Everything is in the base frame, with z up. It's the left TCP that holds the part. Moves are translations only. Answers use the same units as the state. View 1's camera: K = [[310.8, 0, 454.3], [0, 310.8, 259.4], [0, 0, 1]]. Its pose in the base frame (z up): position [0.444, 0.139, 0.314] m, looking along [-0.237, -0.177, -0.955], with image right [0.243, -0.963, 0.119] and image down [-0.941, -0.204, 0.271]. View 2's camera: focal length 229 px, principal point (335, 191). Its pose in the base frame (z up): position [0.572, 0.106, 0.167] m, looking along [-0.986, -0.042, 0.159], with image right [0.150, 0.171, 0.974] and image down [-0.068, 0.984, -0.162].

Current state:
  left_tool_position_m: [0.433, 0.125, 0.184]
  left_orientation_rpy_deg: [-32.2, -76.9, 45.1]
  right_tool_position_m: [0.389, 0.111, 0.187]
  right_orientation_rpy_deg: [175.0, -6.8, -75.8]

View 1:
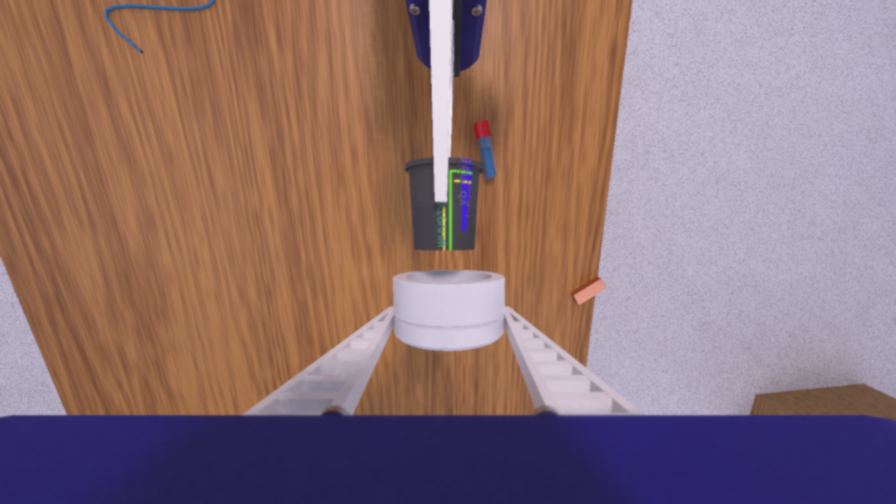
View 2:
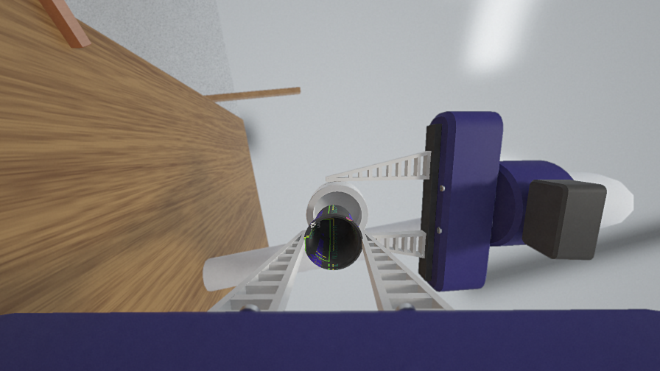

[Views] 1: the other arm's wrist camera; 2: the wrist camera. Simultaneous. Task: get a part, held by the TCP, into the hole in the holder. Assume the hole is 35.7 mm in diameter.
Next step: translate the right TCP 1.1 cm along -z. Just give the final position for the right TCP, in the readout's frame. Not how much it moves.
[0.389, 0.111, 0.176]
